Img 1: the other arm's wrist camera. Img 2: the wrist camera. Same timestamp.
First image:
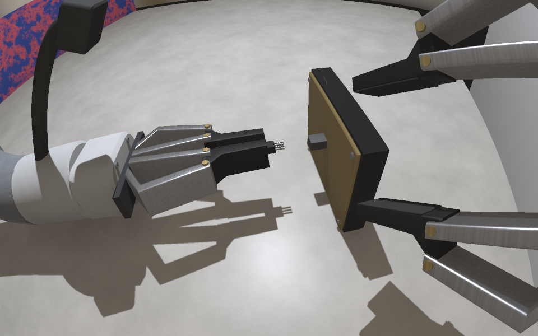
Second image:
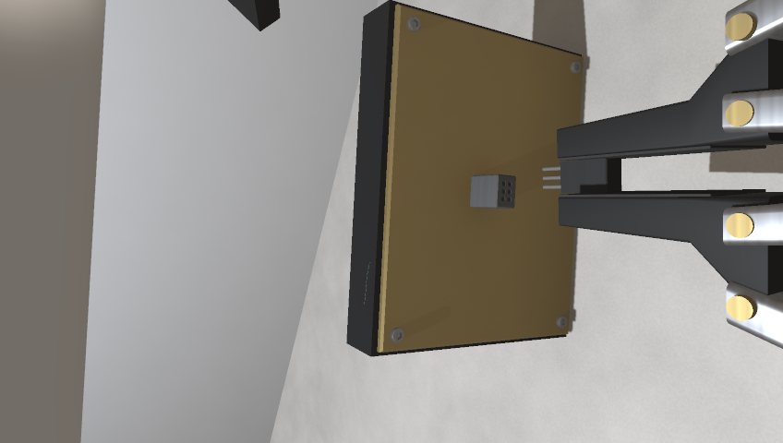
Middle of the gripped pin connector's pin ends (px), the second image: [547, 178]
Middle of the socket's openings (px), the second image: [506, 191]
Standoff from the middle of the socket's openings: 21.7 mm
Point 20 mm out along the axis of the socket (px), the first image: [285, 146]
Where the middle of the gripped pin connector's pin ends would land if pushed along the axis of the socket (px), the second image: [495, 180]
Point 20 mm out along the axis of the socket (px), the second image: [553, 190]
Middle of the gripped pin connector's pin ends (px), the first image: [283, 145]
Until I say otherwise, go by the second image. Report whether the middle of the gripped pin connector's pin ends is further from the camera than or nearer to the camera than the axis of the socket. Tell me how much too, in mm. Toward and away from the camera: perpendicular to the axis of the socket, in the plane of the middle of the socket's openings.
Nearer, 4.5 mm
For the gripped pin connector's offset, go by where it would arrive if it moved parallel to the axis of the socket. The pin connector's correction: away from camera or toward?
Away from the camera.
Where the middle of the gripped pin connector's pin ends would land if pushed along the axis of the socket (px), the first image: [310, 141]
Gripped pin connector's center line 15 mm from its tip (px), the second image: [590, 176]
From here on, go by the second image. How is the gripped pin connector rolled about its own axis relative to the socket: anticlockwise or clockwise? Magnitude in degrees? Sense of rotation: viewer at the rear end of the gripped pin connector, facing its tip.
Anticlockwise, 6°
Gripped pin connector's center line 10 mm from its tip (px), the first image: [271, 147]
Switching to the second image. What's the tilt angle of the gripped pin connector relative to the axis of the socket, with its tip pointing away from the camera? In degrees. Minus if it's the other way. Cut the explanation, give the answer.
0
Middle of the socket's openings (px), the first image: [309, 143]
